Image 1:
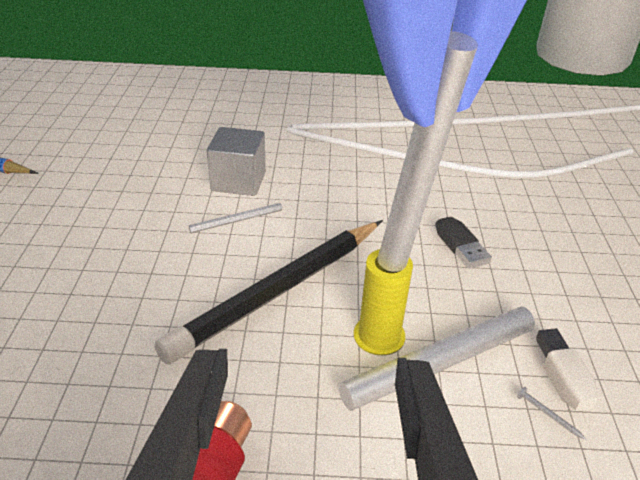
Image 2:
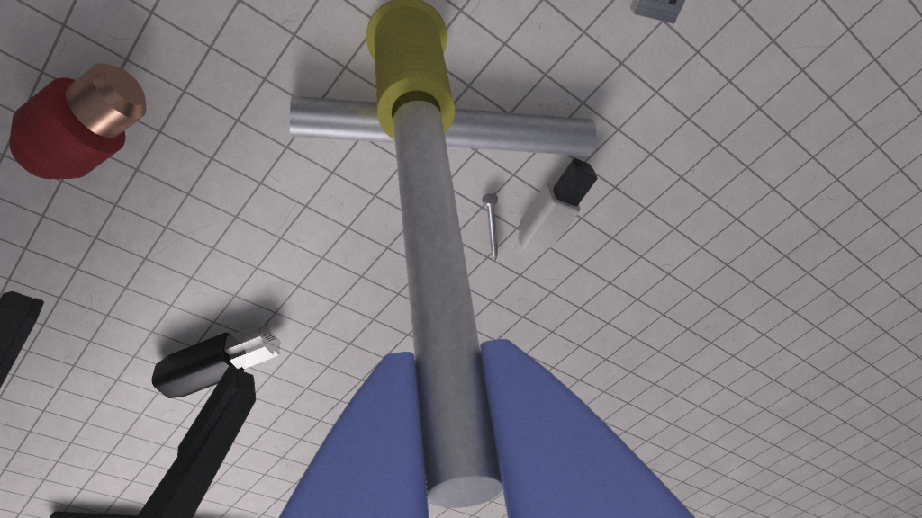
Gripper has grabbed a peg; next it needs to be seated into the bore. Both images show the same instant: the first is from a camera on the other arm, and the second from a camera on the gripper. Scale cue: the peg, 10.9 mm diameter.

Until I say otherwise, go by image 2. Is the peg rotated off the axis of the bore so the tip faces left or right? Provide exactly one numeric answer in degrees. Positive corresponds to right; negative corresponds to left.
0
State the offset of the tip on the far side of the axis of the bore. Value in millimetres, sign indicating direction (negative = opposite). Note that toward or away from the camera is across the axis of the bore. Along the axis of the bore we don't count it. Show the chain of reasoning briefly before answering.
Image 2: tip at [417, 120], bore at [416, 112]
Image 1: tip at [392, 260], bore at [389, 263]
Let g be the gap along the axis, d the offset away from image 2's camera, and s the offset to the right in image 2
s ≈ 0.1 mm
In image 2 it looks 1.8 mm out along the axis: 0.5 g + 0.87 d = 1.8
In image 1 it looks 1.1 mm out along the axis: 0.76 g - 0.41 d + 0.51 s = 1.1
Solving: g = 1.9 mm, d = 1.0 mm
So: 1.0
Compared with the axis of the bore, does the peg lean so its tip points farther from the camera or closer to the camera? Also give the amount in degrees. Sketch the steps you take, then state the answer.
Tip at [417, 120]
50 mm back along its center line: [440, 296]
If it were straight, that would be at [436, 271]
The difference has a component of 26.7 px farther from the camera
At about 4.15 px/mm, that's 26.7 / 4.15 = 6.4 mm
Its rear end leans asin(6.4 / 50) = 7° that way, so its tip points closer to the camera
So: 7 degrees closer
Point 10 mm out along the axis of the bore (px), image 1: [392, 242]
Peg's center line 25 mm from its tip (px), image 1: [407, 210]
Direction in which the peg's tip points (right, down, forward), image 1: [-0.12, 0.69, 0.71]
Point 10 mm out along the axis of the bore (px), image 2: [419, 136]
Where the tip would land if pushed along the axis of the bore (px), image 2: [417, 116]
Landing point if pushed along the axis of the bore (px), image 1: [391, 264]
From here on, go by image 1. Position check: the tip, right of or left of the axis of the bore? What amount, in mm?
0.8 mm right
